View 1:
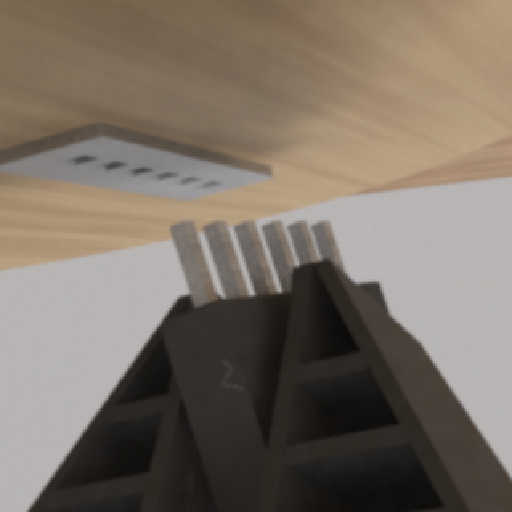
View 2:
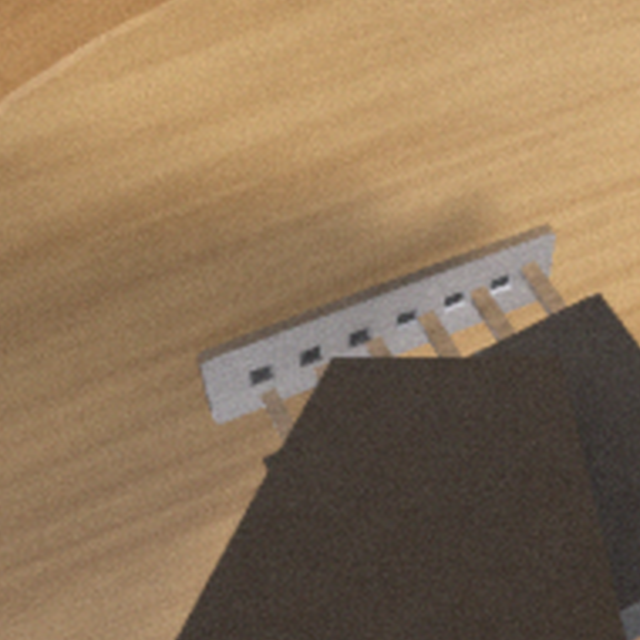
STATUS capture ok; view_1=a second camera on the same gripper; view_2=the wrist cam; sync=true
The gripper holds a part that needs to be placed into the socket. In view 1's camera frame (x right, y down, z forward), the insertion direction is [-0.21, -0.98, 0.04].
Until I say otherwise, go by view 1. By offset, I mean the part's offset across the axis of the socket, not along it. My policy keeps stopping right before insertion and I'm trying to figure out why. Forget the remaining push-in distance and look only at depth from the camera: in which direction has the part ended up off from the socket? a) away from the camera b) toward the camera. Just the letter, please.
b

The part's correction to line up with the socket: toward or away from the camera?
Away

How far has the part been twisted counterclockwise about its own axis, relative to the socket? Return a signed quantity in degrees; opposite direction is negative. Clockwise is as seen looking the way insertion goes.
7

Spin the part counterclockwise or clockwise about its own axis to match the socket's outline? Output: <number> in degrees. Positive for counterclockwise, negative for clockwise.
-7

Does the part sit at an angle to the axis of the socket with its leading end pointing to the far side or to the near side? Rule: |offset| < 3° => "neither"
neither

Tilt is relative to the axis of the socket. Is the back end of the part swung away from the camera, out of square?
No

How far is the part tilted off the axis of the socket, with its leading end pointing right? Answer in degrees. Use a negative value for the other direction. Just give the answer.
-6
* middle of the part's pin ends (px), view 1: [257, 223]
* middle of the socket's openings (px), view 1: [151, 174]
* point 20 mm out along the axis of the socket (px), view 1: [191, 374]
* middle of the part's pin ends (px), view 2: [400, 331]
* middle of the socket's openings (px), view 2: [384, 328]
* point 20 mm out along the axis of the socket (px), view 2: [475, 495]
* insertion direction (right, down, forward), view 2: [-0.48, -0.77, 0.42]
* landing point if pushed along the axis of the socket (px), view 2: [366, 268]
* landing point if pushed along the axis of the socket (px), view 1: [241, 145]

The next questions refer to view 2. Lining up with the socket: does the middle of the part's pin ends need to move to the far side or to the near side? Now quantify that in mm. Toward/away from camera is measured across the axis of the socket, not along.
11 mm to the far side
